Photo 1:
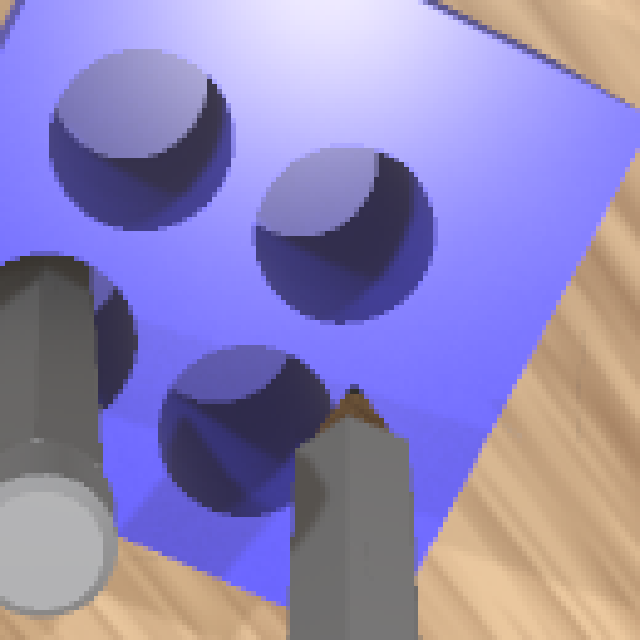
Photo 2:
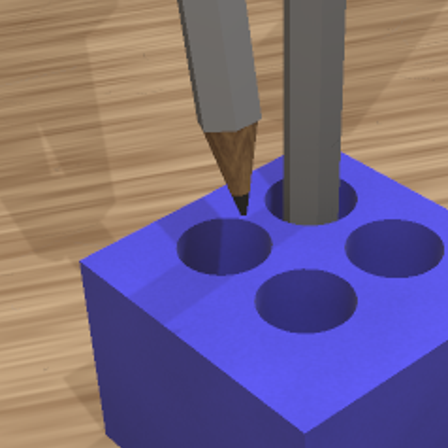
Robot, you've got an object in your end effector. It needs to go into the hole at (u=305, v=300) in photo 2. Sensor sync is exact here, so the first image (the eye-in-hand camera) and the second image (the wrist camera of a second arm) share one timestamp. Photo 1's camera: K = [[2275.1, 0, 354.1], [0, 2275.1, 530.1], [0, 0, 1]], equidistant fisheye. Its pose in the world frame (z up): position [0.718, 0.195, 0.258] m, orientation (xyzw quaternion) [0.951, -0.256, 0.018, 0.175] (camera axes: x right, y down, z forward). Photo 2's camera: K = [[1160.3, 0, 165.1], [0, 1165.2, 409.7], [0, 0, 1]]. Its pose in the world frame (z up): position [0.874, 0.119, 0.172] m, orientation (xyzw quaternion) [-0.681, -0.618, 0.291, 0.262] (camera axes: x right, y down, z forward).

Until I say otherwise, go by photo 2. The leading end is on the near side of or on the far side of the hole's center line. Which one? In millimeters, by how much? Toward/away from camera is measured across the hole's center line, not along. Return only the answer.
Far side, 5.1 mm
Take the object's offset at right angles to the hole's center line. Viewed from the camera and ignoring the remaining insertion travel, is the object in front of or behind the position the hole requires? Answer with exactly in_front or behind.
behind
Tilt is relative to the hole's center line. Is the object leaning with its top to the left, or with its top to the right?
Top to the left
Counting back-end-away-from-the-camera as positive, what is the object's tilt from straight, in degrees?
10.3 degrees
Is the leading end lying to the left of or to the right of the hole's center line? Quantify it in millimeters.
Left, 10.3 mm
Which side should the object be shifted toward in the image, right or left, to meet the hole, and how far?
Right, 10.3 mm
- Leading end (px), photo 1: (354, 390)
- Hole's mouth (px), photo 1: (345, 234)
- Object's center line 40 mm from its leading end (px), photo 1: (354, 617)
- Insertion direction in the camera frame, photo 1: [-0.12, -0.32, 0.94]
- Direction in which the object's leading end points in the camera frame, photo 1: [0.00, -0.48, 0.87]
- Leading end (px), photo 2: (243, 214)
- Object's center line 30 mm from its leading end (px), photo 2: (216, 34)
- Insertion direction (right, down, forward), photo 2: [0.07, 0.72, 0.69]
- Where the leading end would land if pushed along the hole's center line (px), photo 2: (245, 282)
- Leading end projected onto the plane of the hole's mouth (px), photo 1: (336, 351)
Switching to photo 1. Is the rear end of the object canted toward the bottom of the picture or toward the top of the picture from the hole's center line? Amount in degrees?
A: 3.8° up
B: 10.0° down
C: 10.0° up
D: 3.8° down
B
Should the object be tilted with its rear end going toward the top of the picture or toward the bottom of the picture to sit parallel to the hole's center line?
Up
